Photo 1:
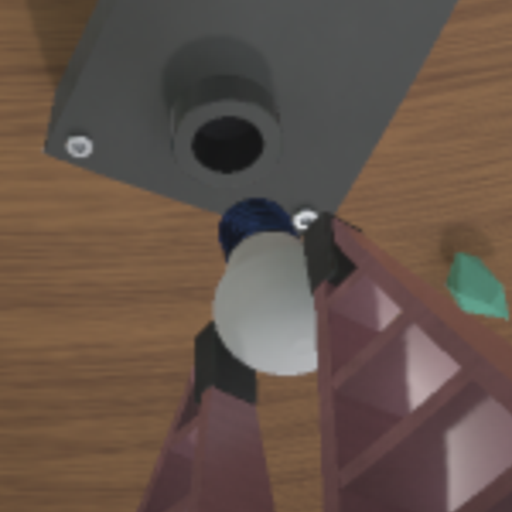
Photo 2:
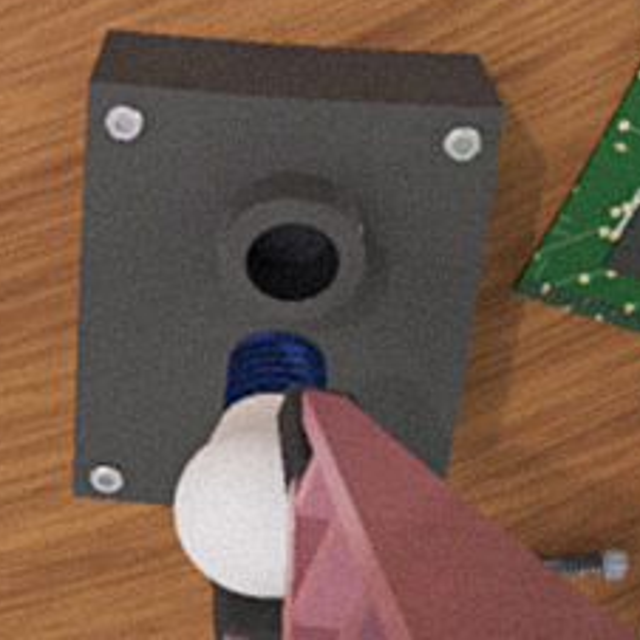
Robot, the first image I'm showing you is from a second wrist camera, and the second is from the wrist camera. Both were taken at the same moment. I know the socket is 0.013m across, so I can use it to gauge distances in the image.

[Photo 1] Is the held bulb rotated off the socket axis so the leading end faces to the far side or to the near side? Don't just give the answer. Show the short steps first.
Leading end at (253, 227)
30 mm back along its center line: (295, 329)
If it were straight, that would be at (273, 353)
The difference has a component of 19.0 px to the near side
At about 4.87 px/mm, that's 19.0 / 4.87 = 3.9 mm
Its back end leans asin(3.9 / 30) = 7° that way, so its leading end points to the far side
Final answer: far side
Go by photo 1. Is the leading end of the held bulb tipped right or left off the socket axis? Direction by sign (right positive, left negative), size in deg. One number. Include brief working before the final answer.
Leading end at (253, 227)
30 mm back along its center line: (295, 329)
If it were straight, that would be at (273, 353)
The difference has a component of 24.7 px right
At about 7.63 px/mm, that's 24.7 / 7.63 = 3.2 mm
Its back end leans asin(3.2 / 30) = 6° that way, so its leading end points left
Final answer: -6
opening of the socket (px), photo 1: (227, 145)
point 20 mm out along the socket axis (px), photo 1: (235, 208)
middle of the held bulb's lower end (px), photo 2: (277, 362)
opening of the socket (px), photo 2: (292, 263)
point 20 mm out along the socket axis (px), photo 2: (296, 336)
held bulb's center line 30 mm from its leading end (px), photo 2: (268, 545)
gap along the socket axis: 25.1 mm
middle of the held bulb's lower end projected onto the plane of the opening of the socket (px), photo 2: (275, 267)
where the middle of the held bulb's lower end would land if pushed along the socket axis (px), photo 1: (241, 145)
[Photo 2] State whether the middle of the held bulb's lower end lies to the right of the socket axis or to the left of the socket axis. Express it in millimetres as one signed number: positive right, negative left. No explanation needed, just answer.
-2.3
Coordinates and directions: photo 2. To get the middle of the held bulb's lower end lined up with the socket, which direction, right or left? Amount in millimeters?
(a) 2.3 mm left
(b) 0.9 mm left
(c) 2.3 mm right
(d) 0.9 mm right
c
